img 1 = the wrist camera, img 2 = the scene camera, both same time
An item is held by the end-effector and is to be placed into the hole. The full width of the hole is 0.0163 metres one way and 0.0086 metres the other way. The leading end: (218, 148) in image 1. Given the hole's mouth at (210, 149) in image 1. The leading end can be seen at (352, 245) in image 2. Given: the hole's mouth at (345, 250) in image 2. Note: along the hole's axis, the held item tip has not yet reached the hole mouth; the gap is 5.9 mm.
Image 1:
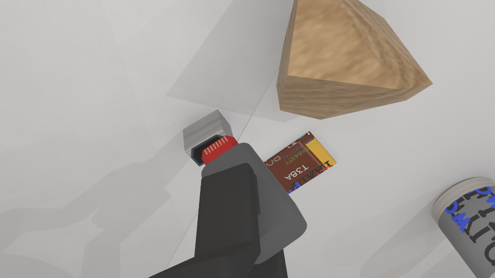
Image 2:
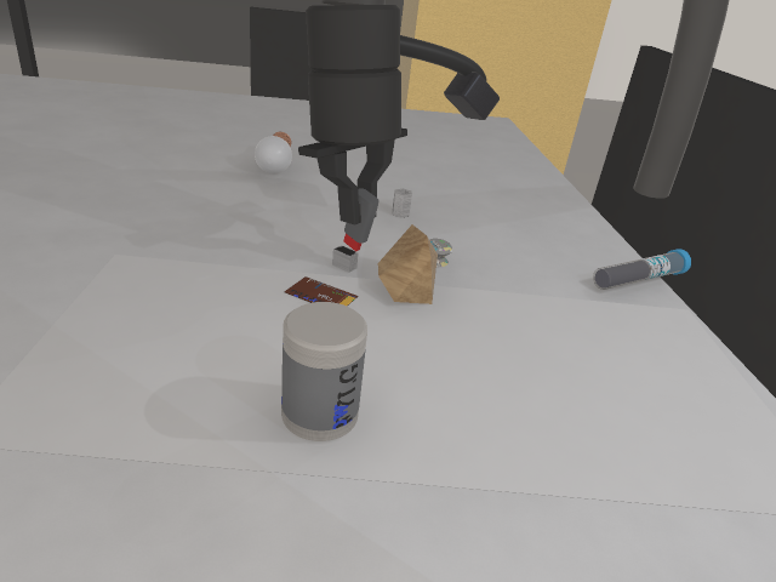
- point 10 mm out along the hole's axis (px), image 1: (213, 164)
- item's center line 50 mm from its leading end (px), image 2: (366, 197)
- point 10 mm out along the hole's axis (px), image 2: (346, 240)
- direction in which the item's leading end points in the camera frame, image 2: [-0.26, 0.72, 0.64]
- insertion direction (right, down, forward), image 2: [-0.10, 0.85, 0.52]
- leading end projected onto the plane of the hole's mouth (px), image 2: (352, 251)
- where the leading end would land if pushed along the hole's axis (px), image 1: (216, 139)
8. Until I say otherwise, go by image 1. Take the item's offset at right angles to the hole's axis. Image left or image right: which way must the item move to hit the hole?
Image left
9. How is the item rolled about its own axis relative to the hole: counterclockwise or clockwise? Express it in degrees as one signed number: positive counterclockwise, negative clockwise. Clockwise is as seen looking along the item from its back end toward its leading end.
-4.6
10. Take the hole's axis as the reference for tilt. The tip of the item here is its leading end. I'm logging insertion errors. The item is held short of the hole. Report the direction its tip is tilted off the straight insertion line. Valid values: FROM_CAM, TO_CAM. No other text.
FROM_CAM
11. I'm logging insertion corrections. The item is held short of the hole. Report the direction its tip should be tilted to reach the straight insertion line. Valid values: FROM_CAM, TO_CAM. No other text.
TO_CAM
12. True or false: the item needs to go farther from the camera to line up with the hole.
True
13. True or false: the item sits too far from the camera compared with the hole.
False
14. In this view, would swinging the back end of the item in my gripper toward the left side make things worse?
No
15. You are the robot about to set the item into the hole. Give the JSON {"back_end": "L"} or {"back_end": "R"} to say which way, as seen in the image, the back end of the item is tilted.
{"back_end": "R"}
